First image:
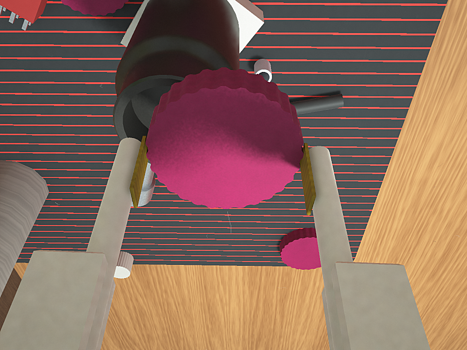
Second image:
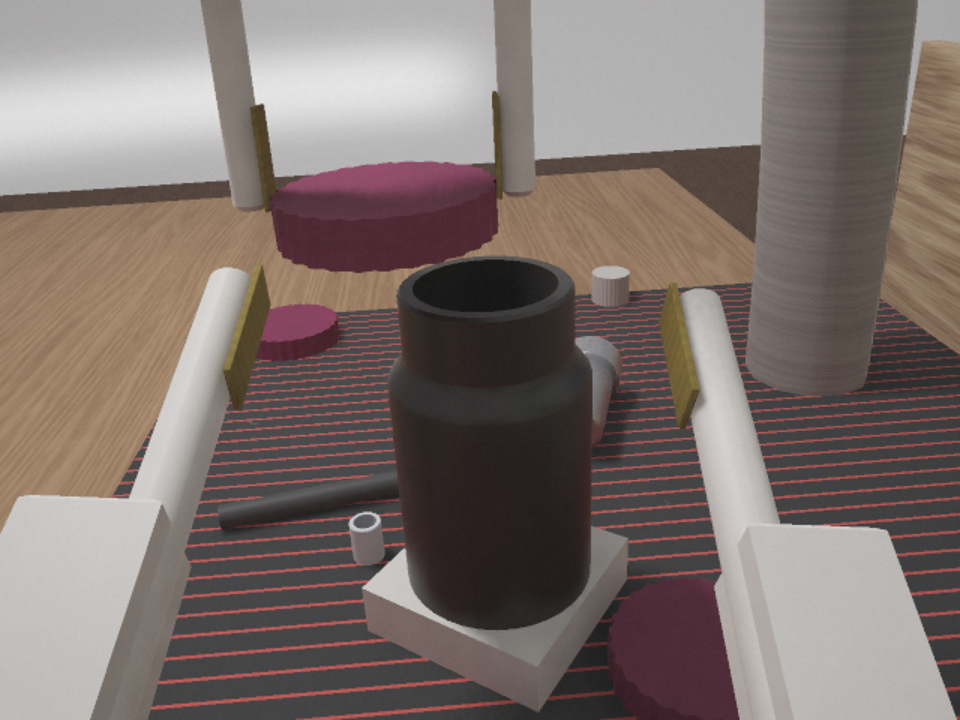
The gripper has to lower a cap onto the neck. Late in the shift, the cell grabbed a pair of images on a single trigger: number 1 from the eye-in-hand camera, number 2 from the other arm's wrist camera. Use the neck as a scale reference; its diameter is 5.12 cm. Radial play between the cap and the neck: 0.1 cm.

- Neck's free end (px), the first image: (170, 127)
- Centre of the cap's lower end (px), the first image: (225, 135)
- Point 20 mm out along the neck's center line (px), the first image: (164, 156)
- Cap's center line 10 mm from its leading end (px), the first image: (224, 151)
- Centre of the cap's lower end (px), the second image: (389, 234)
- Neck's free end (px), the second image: (485, 283)
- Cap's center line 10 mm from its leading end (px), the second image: (384, 196)
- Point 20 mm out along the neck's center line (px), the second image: (481, 215)
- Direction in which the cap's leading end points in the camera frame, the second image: [0.06, 0.90, 0.43]
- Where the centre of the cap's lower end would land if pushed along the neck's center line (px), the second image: (396, 304)
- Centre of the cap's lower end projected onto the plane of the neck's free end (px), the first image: (226, 106)

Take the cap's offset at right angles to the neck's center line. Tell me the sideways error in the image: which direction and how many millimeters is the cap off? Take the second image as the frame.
Left, 25.2 mm

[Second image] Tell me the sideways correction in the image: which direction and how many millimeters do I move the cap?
Right, 25.2 mm

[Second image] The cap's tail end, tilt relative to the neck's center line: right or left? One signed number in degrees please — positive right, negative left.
-1

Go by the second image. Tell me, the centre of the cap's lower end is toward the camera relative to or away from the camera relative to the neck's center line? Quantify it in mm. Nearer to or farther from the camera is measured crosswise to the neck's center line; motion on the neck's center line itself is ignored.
Toward, 11.2 mm

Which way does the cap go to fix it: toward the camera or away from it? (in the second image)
Away from the camera, 11.2 mm.

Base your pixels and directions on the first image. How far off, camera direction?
15.3 mm too close to the camera.

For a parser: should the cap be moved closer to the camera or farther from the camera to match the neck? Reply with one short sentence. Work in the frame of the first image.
It should be moved farther from the camera.

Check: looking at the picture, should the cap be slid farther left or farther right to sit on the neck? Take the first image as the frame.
Farther left
